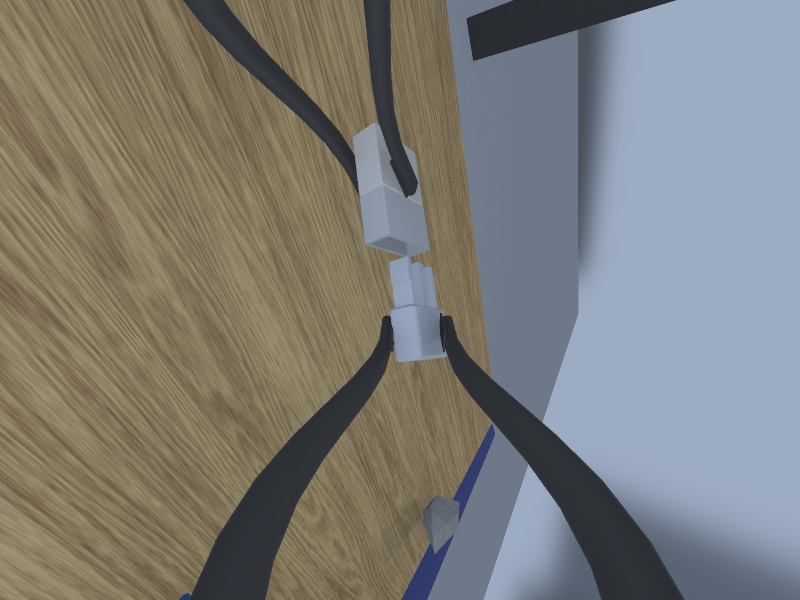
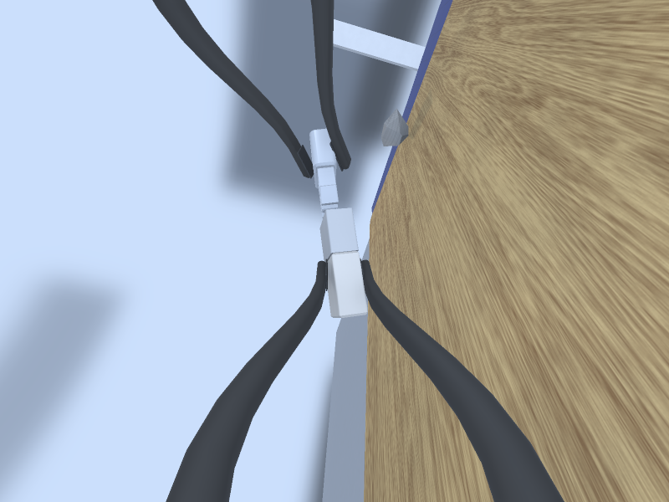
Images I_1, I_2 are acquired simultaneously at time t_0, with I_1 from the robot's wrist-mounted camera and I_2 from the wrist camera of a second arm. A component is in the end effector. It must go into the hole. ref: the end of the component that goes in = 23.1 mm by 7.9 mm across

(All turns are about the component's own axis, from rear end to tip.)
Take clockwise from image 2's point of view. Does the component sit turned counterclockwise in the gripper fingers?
no
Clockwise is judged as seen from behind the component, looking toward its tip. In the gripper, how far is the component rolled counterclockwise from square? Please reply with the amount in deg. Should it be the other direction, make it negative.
29.2
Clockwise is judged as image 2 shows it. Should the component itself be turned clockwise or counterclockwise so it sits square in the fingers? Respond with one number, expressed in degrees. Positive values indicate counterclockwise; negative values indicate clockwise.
29.2
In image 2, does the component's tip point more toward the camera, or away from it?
toward
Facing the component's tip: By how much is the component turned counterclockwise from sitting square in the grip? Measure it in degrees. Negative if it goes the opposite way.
-29.2
